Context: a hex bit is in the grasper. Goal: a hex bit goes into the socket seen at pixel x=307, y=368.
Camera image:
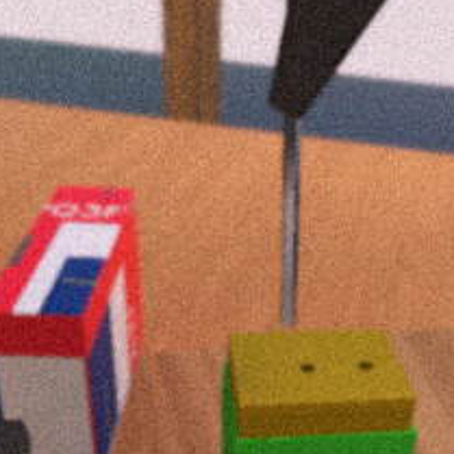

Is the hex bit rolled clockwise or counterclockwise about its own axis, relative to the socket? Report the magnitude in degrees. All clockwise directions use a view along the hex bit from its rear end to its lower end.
Unclear from this view: somewhere between 42° clockwise and 18° counterclockwise. A closer look or another angle would help.
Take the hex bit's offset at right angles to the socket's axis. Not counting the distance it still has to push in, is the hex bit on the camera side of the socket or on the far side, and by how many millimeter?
On the camera side, 3.3 mm.
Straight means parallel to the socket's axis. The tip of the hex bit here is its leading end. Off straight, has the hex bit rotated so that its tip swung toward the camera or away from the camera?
Toward the camera
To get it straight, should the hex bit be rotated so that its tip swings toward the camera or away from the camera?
Away from the camera
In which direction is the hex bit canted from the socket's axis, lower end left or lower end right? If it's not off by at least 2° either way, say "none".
Right
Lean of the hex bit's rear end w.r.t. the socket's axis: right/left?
Left
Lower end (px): (288, 324)
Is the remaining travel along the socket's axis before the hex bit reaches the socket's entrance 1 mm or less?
No
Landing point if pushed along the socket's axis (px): (284, 375)
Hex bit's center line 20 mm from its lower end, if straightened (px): (294, 226)
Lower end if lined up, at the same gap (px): (312, 317)
